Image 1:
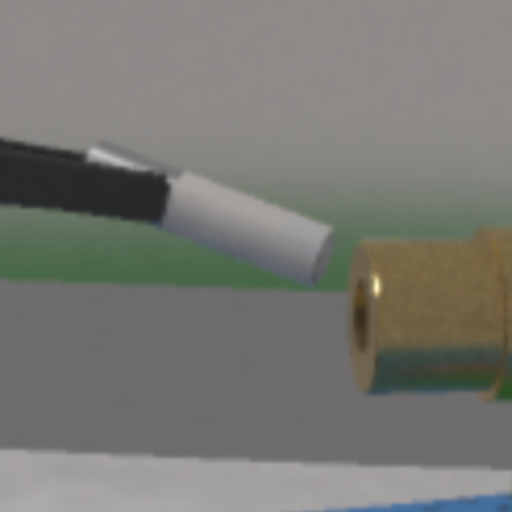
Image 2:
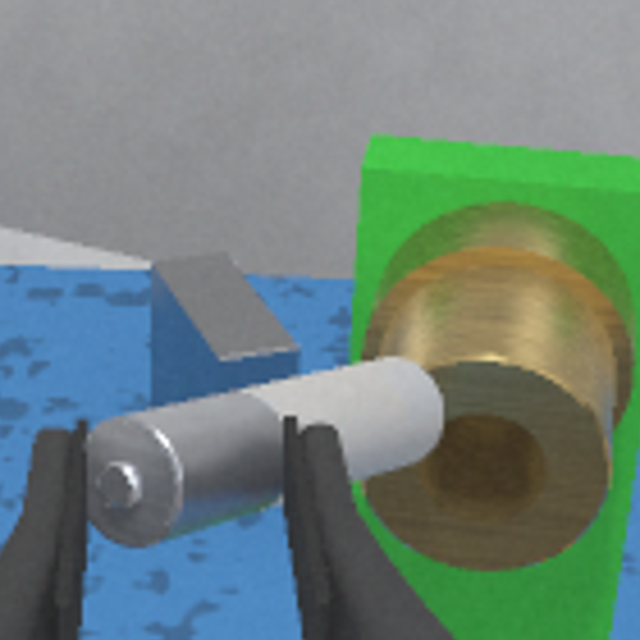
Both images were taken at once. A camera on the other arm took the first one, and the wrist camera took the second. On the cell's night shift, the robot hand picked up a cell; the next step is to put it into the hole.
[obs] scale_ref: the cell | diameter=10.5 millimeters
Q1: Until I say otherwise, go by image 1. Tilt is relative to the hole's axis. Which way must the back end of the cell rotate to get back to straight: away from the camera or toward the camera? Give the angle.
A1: Toward the camera, 21.4°
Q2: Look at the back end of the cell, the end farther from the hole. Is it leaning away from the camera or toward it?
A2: Away
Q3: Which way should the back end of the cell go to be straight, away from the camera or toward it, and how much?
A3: Toward the camera, 21.4 degrees.
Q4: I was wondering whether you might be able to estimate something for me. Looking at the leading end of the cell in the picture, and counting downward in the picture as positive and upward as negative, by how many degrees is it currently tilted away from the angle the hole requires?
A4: +21.7°
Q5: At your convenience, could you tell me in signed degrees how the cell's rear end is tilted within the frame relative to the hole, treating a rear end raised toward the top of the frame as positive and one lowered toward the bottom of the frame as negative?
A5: +21.7°
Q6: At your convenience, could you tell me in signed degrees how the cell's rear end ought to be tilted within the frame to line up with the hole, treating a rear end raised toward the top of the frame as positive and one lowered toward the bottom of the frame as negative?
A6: -21.7°
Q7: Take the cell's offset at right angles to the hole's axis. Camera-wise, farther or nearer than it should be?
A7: Farther
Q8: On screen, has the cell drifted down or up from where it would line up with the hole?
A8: Up
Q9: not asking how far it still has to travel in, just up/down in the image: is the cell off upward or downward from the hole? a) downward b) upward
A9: b
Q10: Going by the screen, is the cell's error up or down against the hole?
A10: The error is up on the screen.
